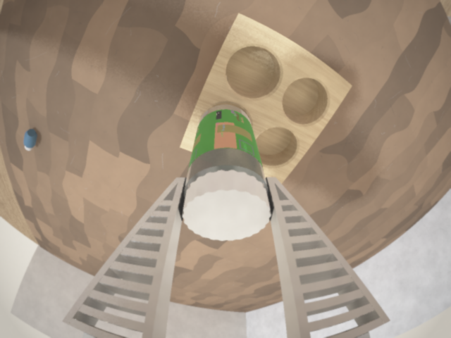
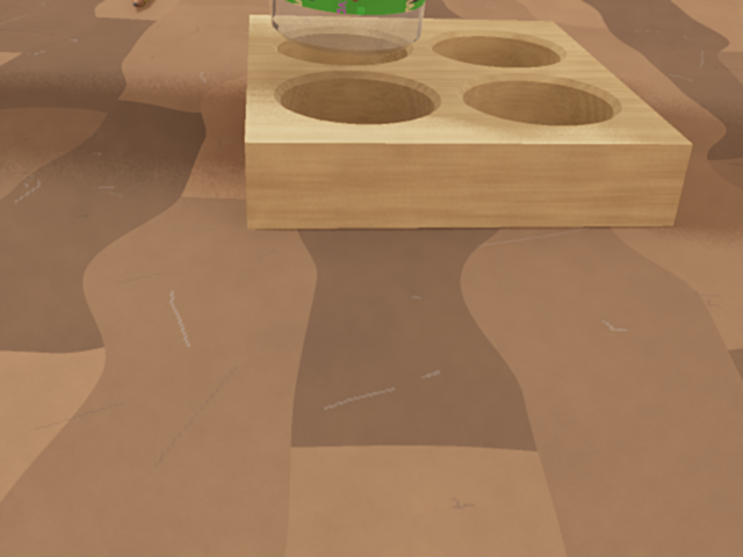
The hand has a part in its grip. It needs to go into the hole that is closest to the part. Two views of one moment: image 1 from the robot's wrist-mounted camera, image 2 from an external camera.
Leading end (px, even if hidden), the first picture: (224, 128)
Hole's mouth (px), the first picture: (225, 127)
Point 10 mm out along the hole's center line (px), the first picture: (225, 131)
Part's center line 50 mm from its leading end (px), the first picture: (225, 166)
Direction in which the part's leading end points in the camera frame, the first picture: [-0.01, -0.65, 0.76]
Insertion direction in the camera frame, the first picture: [0.00, -0.61, 0.79]
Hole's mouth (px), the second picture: (357, 95)
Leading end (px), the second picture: (346, 33)
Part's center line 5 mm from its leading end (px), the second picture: (347, 16)
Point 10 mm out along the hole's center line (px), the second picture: (359, 62)
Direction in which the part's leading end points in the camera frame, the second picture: [-0.08, 0.85, 0.53]
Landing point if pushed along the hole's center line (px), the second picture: (344, 89)
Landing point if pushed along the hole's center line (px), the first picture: (224, 120)

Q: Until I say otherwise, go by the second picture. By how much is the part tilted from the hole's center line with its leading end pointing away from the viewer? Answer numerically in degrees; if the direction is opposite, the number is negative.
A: 2

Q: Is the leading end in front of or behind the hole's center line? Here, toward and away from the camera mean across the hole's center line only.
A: Behind

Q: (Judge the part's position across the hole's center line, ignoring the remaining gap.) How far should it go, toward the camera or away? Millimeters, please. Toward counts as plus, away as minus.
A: +5 mm

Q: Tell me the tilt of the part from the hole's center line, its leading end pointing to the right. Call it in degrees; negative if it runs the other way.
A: -2

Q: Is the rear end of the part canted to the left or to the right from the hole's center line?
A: Right

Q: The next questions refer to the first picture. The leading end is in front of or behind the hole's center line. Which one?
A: In front

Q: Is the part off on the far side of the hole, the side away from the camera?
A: No
